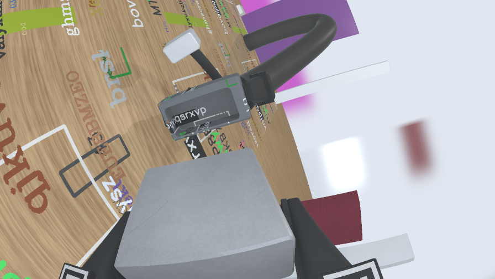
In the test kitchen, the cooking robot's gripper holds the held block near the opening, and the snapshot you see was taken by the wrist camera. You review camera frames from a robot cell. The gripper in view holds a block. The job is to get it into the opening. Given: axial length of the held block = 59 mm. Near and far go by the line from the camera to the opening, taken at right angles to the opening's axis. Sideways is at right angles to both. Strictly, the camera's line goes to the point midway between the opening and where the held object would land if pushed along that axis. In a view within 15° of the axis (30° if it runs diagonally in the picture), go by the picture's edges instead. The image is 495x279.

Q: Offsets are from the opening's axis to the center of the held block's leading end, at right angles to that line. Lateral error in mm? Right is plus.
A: 17 mm
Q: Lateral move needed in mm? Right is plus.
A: -17 mm
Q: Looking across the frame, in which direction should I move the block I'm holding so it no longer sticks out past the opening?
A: To the left.
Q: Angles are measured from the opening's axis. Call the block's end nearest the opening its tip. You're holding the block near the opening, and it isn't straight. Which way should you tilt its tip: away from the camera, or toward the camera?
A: toward
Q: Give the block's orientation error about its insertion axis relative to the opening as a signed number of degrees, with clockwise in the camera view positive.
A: 8.9°
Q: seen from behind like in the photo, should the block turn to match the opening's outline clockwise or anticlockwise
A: anticlockwise
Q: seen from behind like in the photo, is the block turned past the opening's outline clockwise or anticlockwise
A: clockwise
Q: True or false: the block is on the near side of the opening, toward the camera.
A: False
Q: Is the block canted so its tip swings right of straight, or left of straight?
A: Left
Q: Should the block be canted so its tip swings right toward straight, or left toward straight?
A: Right
